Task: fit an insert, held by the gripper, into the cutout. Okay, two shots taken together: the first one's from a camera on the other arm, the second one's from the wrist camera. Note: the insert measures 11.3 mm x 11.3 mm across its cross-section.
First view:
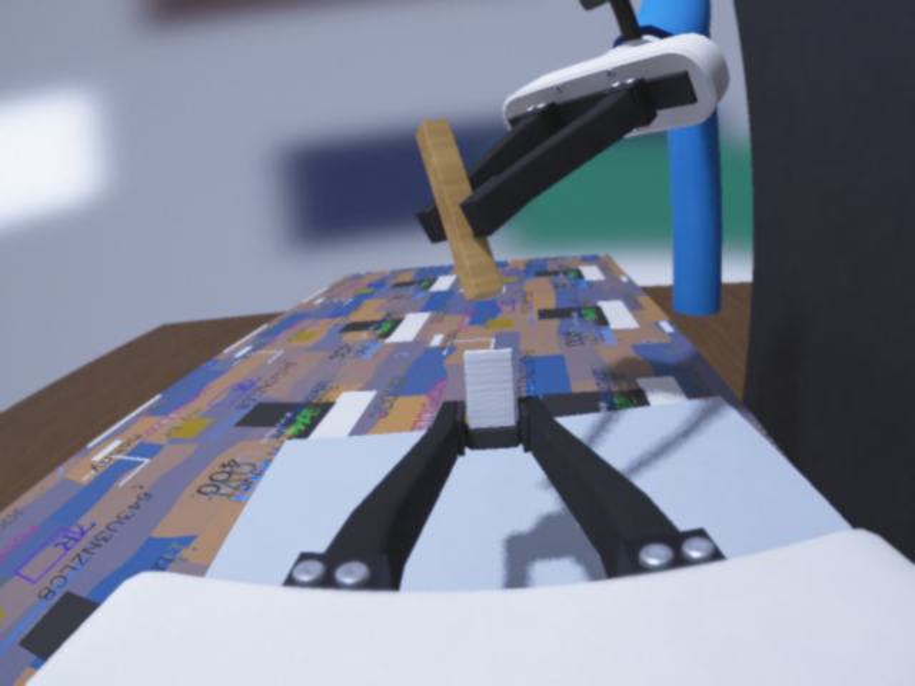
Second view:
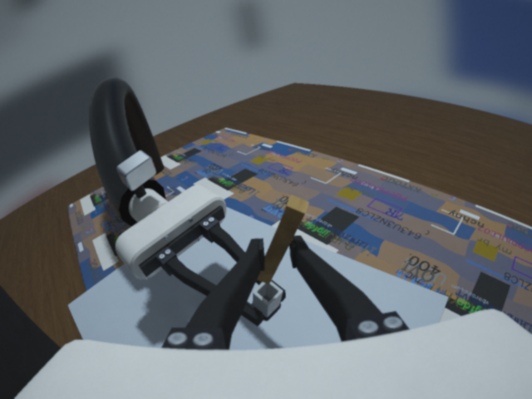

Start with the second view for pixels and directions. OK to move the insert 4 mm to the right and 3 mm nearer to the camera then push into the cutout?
Not yet. Tilt the insert's rear end 11 deg to the left and 8 deg nearer to the camera, pivoting on its tip. Roll it 23 deg clockwise, as seen from its rear end. Then make that move, and guide it straight in.

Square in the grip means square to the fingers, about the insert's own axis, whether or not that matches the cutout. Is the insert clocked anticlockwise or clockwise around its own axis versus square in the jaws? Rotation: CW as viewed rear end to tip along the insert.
clockwise
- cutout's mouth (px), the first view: (488, 350)
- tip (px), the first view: (484, 295)
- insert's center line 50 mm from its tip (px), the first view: (447, 176)
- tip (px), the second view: (264, 276)
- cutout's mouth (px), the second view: (267, 291)
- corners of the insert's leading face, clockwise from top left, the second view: (259, 267), (273, 273), (269, 284), (254, 278)
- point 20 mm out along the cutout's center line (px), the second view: (269, 280)
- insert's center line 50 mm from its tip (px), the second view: (285, 231)
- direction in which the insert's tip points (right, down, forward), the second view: [-0.26, 0.74, 0.63]
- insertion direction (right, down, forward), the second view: [-0.05, 0.68, 0.73]
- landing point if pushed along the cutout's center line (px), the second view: (263, 287)
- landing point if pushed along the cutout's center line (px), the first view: (488, 350)

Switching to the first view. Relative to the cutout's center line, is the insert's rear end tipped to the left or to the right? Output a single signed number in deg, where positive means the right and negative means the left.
-13

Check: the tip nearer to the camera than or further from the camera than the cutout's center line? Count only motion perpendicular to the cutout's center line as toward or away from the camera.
nearer

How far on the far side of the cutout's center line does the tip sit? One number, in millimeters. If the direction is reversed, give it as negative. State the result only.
-5
